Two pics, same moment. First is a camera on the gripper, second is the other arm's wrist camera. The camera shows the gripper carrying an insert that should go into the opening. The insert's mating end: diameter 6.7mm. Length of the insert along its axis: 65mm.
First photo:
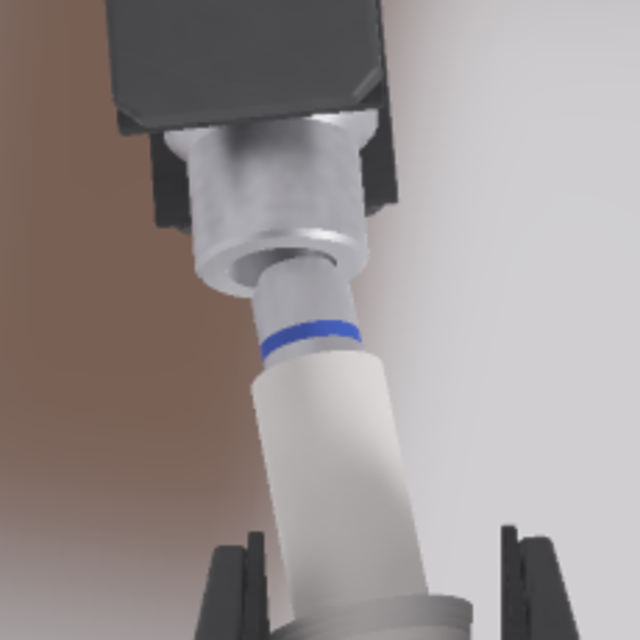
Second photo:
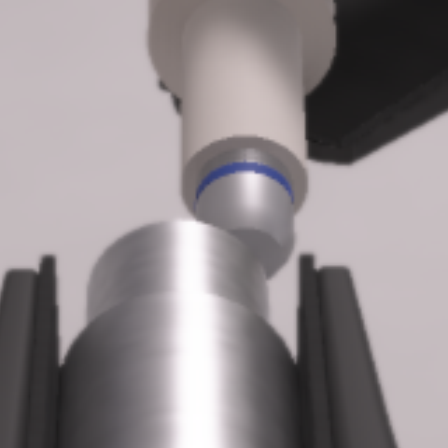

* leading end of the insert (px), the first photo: [296, 273]
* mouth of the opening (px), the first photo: [282, 268]
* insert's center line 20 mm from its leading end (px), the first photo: [351, 553]
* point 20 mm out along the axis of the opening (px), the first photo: [304, 545]
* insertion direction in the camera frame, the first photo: [-0.09, -0.97, 0.24]
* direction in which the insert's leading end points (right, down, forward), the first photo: [-0.19, -0.95, 0.26]
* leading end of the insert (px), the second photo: [245, 257]
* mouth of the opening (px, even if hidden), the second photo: [177, 293]
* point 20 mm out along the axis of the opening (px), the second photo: [176, 136]
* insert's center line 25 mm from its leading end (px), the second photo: [241, 42]
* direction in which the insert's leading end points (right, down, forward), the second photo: [-0.01, 0.68, -0.74]
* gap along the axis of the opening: 2.3 mm
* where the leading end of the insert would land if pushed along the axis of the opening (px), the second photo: [246, 276]
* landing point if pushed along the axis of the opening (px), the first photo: [294, 241]
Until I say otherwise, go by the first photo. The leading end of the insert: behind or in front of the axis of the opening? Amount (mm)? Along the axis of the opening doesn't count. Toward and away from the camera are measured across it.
in front, 4.6 mm
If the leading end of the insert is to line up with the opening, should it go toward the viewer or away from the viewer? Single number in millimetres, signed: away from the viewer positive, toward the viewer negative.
+4.6
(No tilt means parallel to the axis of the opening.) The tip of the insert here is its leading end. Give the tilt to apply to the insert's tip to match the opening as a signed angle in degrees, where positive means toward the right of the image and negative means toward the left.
+6°
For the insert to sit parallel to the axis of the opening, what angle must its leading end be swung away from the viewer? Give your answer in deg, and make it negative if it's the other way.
-1
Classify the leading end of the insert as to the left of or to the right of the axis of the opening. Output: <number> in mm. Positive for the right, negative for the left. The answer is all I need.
+1.0
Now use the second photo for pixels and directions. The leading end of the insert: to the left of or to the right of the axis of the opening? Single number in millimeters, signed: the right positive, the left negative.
+4.6
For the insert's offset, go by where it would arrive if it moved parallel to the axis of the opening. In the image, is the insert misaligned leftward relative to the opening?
No
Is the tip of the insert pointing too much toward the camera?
No
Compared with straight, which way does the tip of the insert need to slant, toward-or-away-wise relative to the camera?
Toward the camera
